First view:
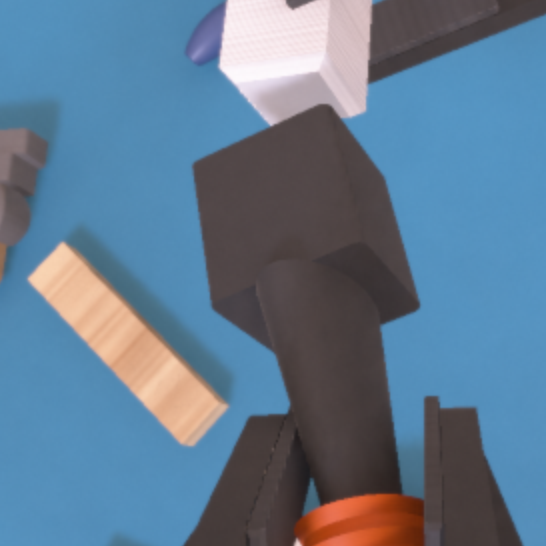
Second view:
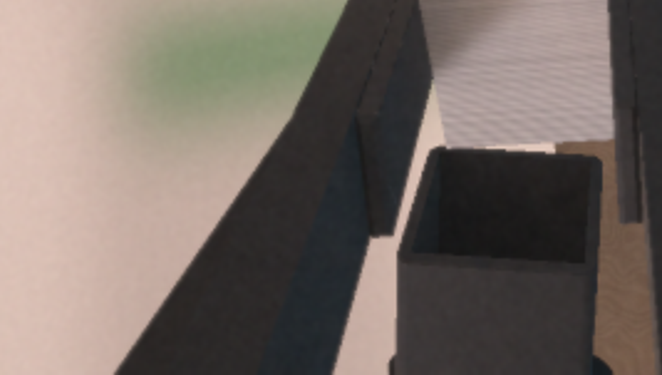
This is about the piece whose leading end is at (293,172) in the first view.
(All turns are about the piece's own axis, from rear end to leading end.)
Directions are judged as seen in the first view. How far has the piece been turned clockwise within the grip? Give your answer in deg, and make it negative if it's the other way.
-18.7
